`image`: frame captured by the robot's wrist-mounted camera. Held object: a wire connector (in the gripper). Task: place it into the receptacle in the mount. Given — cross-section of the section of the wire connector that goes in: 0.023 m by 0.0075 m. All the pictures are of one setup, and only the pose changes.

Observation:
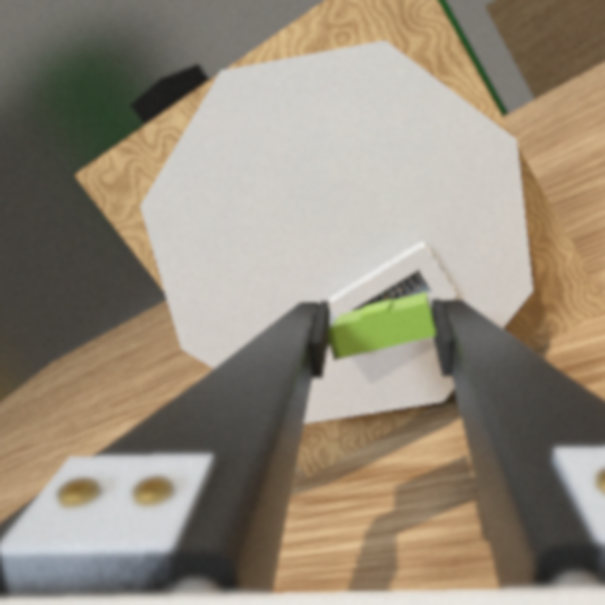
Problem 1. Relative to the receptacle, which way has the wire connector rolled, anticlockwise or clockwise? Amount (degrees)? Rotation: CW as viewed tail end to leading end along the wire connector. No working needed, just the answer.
clockwise, 17°

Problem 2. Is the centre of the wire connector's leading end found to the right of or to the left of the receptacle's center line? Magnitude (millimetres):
left, 1.5 mm

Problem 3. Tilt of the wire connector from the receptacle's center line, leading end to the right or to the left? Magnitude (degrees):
right, 6°

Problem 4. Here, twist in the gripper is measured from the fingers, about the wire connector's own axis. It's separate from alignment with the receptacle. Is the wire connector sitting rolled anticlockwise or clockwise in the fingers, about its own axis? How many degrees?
anticlockwise, 14°

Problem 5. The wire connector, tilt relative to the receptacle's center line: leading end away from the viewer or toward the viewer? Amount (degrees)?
away, 10°
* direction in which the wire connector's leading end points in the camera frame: [0.10, -0.15, 0.98]

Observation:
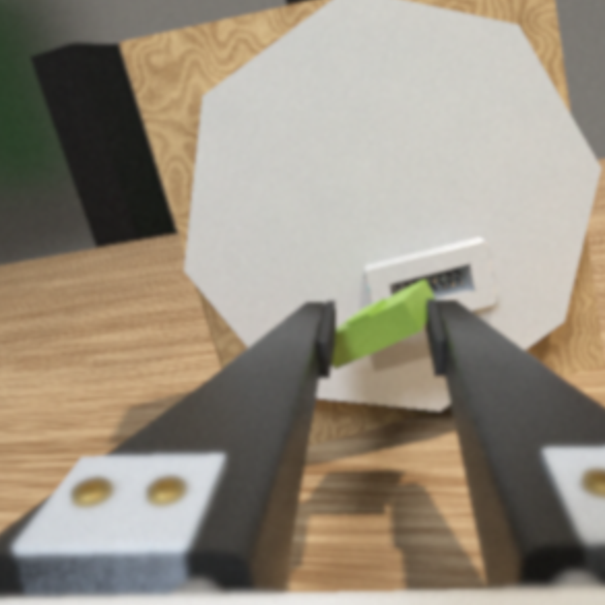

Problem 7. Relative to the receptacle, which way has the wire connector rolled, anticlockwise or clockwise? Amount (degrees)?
anticlockwise, 18°

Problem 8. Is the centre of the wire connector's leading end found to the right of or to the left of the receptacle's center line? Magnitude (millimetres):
left, 13.3 mm

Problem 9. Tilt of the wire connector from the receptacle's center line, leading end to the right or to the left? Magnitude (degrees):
right, 28°

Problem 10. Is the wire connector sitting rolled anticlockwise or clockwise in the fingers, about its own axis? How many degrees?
anticlockwise, 30°

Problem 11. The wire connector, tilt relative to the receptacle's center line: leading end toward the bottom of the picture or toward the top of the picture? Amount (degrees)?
up, 3°
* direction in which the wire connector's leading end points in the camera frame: [0.34, -0.29, 0.90]

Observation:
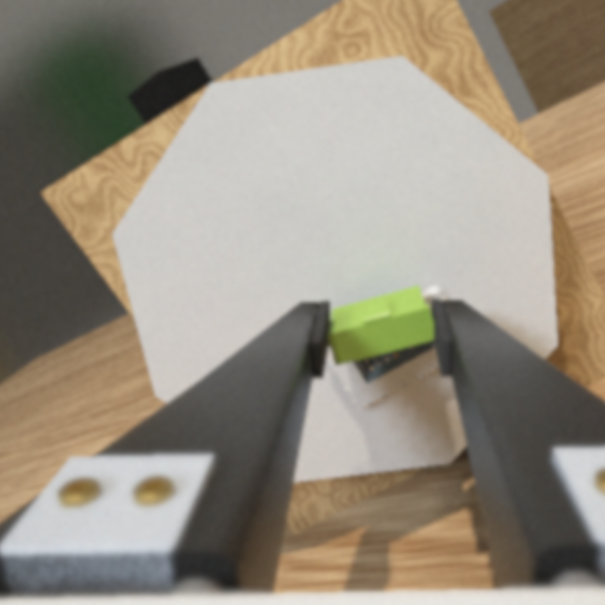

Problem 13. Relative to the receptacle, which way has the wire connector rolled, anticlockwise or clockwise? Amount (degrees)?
clockwise, 15°

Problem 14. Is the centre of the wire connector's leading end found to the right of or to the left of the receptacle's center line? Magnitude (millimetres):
left, 4.3 mm

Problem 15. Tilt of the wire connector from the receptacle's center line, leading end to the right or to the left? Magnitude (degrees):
left, 1°

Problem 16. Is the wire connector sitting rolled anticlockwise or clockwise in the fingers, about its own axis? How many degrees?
anticlockwise, 15°

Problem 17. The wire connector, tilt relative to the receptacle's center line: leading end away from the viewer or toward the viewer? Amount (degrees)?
away, 1°
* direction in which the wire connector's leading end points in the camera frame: [-0.03, -0.30, 0.95]

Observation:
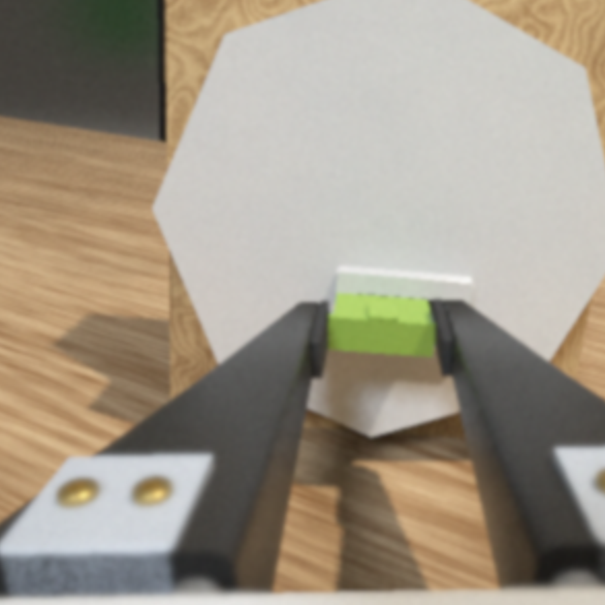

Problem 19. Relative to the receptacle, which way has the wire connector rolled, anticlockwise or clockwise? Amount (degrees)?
0°

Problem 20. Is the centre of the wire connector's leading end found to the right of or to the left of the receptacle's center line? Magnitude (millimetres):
left, 5.4 mm

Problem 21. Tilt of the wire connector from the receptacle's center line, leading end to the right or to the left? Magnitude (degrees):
0°

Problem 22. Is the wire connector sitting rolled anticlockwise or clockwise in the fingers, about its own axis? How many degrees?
clockwise, 6°

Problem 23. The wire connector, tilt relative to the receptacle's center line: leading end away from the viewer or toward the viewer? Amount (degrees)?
0°
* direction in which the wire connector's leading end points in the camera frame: [-0.01, -0.31, 0.95]
